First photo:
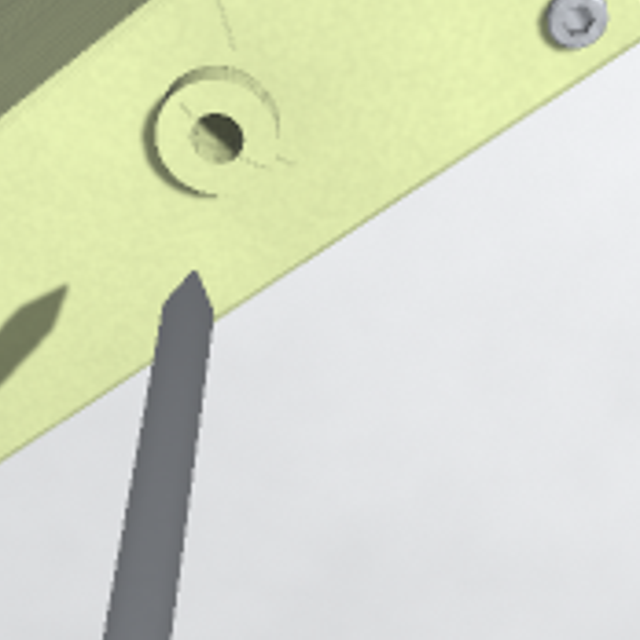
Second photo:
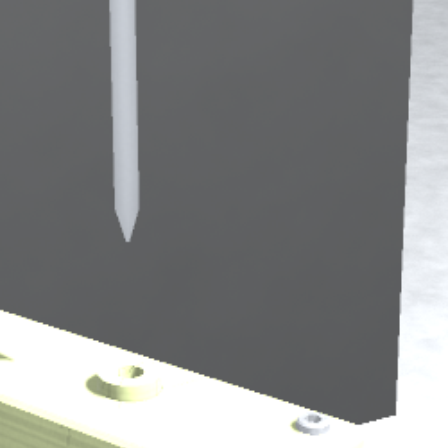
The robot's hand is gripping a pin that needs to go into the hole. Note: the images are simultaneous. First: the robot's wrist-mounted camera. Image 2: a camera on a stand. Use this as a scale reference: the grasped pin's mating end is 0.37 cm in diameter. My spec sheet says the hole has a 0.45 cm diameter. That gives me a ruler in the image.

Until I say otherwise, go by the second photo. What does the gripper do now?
It's lined up and straight, so slide it straight in.
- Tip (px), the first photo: (194, 273)
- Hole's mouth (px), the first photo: (217, 138)
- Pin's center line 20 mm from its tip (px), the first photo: (169, 432)
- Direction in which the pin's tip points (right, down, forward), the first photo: [0.00, -0.69, 0.73]
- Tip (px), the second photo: (127, 241)
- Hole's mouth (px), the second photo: (129, 371)
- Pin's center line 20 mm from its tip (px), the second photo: (124, 118)
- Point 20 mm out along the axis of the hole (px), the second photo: (127, 255)
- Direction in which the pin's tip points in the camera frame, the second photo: [0.07, 0.94, 0.34]
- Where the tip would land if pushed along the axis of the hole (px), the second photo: (130, 371)
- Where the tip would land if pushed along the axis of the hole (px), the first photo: (217, 137)
